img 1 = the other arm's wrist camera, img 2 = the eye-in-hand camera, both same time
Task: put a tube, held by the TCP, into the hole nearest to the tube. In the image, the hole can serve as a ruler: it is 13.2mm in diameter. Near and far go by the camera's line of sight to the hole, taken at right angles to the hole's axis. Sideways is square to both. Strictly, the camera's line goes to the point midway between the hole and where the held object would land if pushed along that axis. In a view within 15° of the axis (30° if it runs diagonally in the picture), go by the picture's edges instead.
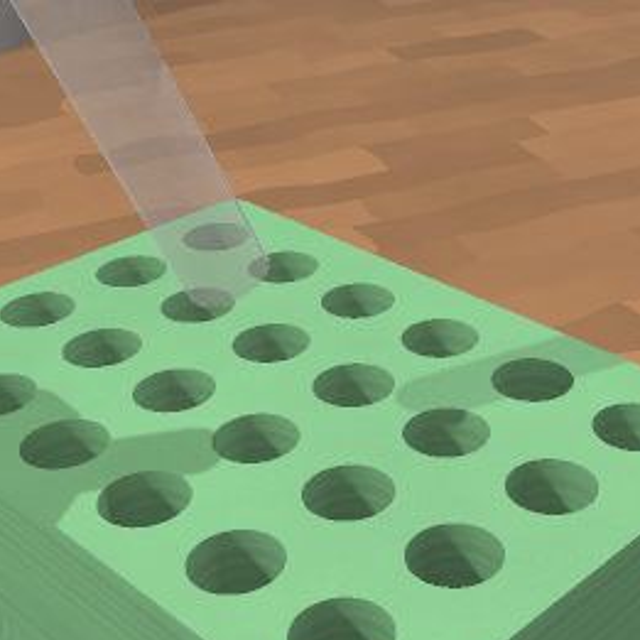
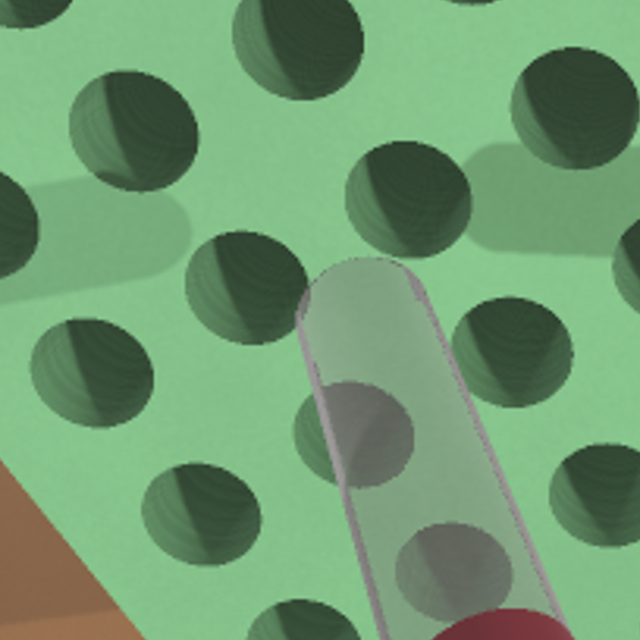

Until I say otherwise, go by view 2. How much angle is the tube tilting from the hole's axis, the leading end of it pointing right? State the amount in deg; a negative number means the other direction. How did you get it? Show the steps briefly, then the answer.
Leading end at (361, 310)
30 mm back along its center line: (427, 501)
If it were straight, that would be at (279, 492)
The difference has a component of 139.6 px right
At about 13.67 px/mm, that's 139.6 / 13.67 = 10.2 mm
Its tail end leans asin(10.2 / 30) = 20° that way, so its leading end points left
Answer: -20
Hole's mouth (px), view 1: (255, 437)
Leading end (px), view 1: (232, 284)
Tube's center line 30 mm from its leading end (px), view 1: (109, 67)
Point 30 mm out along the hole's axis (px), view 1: (227, 246)
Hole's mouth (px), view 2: (408, 200)
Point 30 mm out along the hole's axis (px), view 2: (348, 332)
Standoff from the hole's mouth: 24.4 mm
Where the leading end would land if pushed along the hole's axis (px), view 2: (408, 207)
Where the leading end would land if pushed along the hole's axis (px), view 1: (255, 435)
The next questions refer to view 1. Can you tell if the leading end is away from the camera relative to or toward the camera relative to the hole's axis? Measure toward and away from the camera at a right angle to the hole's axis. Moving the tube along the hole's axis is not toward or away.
Away
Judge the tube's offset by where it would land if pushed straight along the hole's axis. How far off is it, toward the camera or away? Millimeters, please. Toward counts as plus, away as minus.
-0.7 mm
